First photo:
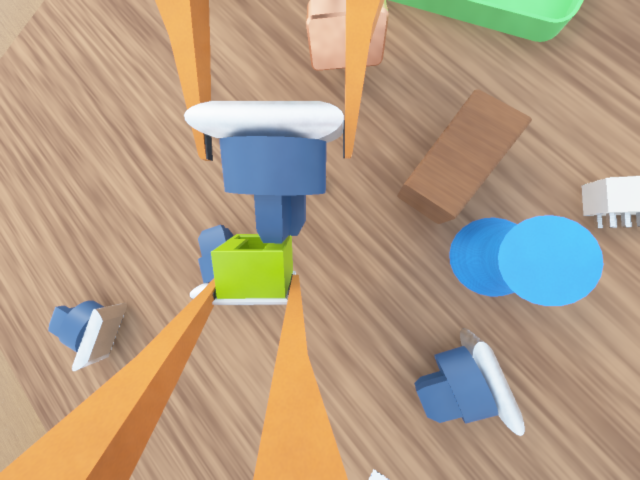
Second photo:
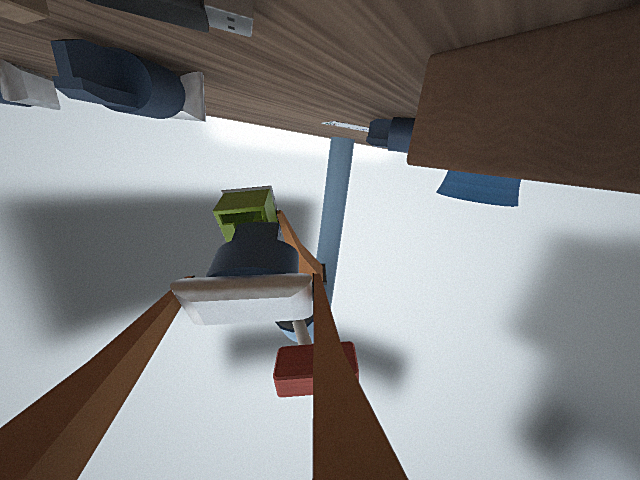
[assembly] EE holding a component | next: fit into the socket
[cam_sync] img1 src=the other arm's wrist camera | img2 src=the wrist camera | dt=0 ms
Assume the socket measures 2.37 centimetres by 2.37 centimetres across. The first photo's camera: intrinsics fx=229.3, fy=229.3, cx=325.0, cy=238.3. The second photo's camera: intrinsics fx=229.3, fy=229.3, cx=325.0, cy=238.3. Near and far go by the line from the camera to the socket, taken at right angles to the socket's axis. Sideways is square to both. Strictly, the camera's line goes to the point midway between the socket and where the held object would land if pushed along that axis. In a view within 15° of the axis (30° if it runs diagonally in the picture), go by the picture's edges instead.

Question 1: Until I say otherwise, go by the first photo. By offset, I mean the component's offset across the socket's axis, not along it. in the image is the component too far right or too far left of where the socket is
too far right
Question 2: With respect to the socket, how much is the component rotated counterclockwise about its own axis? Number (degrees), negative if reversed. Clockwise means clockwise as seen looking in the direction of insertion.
-5
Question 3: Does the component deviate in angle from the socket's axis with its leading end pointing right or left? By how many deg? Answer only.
left, 1°
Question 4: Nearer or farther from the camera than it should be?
nearer
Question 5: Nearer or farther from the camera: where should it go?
farther
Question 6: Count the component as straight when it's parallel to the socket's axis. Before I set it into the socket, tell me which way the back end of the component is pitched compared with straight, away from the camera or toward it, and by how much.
Toward the camera by 2°
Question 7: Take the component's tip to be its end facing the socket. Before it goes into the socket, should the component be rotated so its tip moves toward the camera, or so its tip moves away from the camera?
It should be rotated so its tip moves toward the camera.
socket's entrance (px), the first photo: (256, 241)
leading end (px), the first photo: (277, 237)
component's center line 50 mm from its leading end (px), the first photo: (272, 120)
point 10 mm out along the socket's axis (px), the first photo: (254, 220)
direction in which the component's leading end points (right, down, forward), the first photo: [-0.02, 0.96, 0.28]
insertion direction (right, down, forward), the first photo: [0.00, 0.97, 0.26]
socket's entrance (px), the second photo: (245, 229)
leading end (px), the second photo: (263, 233)
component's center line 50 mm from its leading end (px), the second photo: (248, 302)
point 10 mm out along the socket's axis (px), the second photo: (242, 239)
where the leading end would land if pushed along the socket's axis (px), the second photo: (264, 231)
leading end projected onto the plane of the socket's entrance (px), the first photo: (278, 242)
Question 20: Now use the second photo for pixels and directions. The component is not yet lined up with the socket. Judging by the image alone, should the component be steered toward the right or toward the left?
Toward the left
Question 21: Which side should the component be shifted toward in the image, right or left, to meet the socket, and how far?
Left, 10.6 mm
